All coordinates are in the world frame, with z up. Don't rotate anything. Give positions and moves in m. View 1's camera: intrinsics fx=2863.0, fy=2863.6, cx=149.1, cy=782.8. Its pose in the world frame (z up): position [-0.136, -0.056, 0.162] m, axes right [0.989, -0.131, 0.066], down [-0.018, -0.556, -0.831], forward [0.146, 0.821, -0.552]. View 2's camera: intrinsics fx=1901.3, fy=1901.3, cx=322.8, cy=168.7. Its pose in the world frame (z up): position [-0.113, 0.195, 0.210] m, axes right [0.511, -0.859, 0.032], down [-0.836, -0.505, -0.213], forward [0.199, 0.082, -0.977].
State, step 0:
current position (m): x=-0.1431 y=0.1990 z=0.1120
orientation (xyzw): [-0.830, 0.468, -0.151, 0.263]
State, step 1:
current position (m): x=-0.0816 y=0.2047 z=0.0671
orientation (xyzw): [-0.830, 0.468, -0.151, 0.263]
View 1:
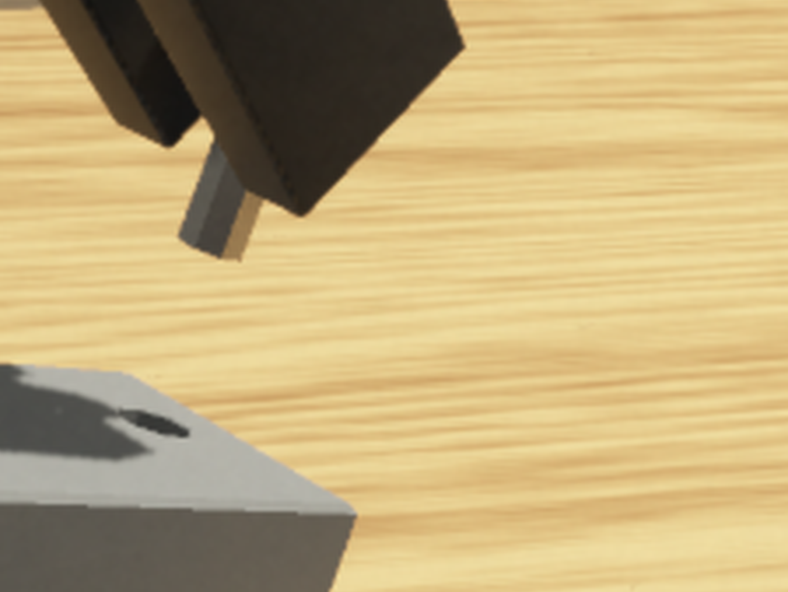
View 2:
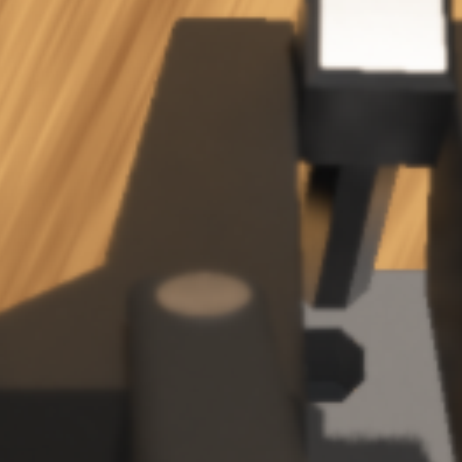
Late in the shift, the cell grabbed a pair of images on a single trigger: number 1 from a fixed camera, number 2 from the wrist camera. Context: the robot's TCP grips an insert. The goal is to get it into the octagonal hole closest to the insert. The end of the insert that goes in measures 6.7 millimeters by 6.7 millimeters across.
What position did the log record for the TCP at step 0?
x=-0.1431 y=0.1990 z=0.1120

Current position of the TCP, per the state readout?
x=-0.0816 y=0.2047 z=0.0671
